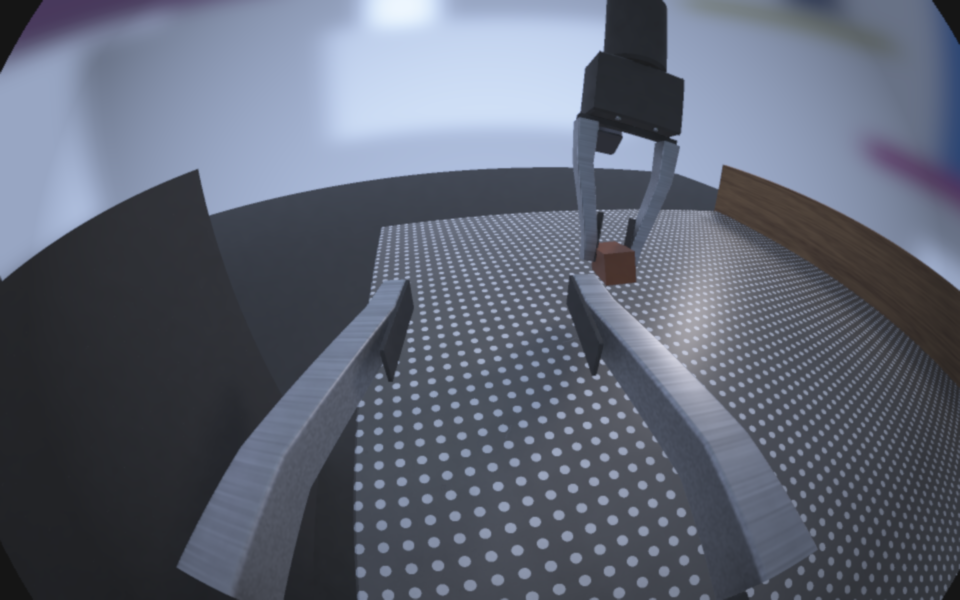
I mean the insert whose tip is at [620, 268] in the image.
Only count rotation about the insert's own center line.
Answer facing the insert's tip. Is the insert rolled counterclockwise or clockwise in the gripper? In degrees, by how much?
counterclockwise, 16 degrees
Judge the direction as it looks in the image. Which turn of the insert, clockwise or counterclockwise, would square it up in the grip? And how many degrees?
clockwise, 16 degrees
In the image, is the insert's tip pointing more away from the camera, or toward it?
toward
